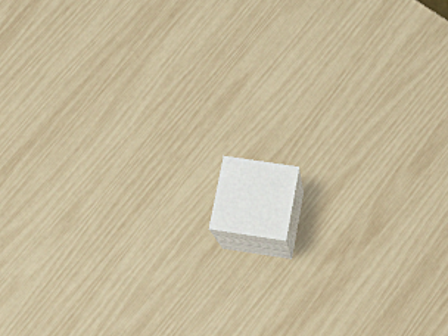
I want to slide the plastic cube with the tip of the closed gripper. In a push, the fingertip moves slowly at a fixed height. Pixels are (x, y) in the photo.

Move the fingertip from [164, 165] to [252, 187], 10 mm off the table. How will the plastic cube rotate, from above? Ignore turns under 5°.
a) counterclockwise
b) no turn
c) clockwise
c
